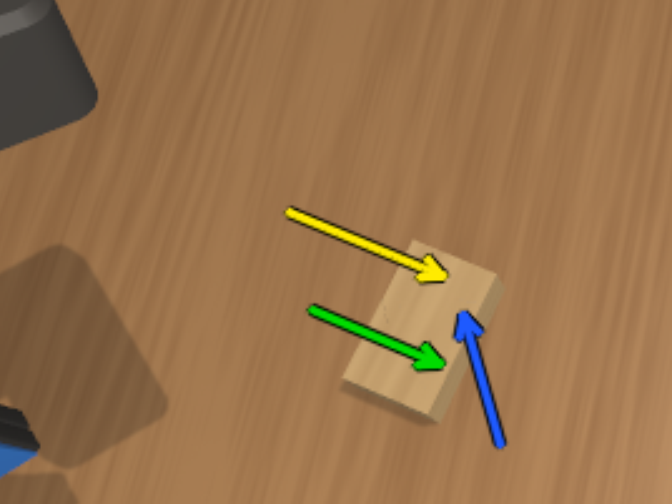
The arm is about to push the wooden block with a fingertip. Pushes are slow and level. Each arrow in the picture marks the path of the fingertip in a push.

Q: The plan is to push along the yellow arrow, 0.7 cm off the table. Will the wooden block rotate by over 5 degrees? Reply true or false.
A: true
